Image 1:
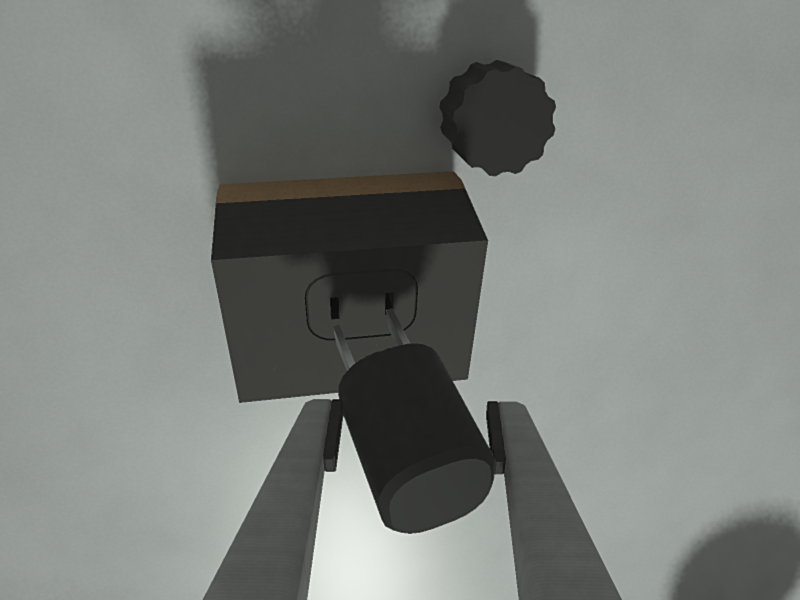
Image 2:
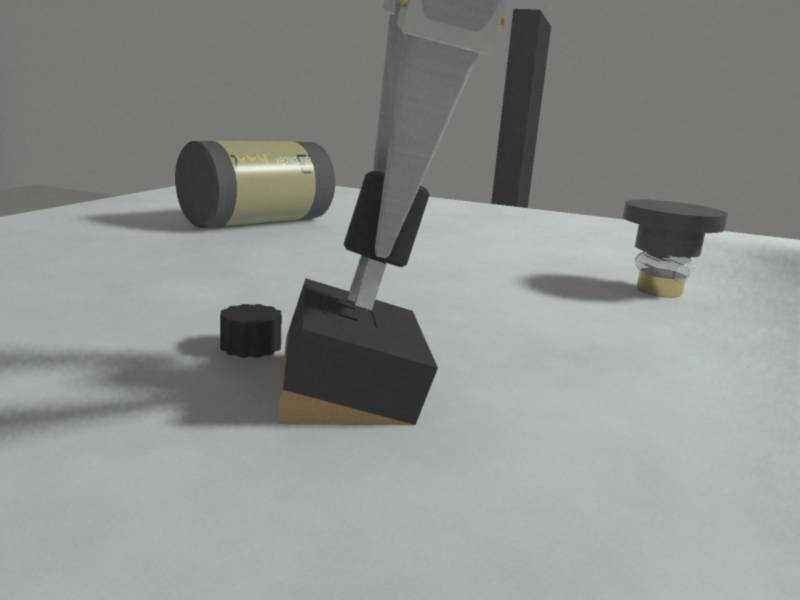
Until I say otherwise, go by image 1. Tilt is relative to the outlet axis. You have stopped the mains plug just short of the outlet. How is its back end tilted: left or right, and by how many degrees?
Right, 10°
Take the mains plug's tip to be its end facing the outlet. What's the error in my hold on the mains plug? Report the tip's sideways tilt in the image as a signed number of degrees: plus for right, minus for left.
-10°
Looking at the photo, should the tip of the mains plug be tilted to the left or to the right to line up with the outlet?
To the right.
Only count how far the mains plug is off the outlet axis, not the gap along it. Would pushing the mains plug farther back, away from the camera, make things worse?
Yes
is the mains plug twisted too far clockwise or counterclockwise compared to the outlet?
counterclockwise
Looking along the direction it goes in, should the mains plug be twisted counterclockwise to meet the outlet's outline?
No.
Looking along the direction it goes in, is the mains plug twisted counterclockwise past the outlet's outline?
Yes.
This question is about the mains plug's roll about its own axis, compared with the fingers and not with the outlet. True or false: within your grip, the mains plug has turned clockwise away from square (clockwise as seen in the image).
False
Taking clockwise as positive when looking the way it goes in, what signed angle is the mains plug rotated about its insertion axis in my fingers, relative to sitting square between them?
-4°
